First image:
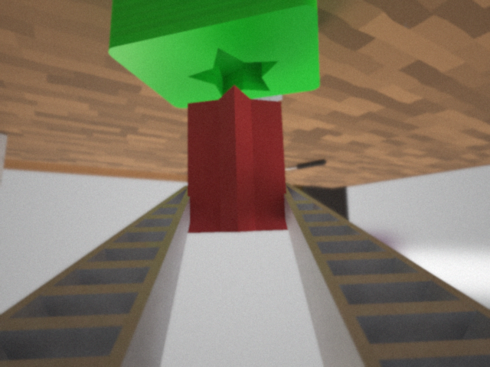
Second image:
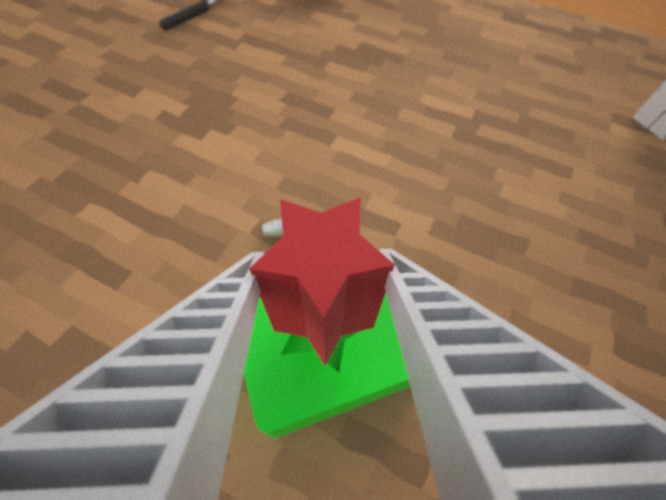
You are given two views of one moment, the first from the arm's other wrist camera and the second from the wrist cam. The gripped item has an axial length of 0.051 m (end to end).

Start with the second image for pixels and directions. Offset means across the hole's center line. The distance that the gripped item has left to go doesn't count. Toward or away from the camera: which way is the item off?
Toward the camera
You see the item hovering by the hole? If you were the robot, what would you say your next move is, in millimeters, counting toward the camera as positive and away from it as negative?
-1.0 mm
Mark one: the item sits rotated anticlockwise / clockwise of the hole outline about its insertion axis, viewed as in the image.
clockwise
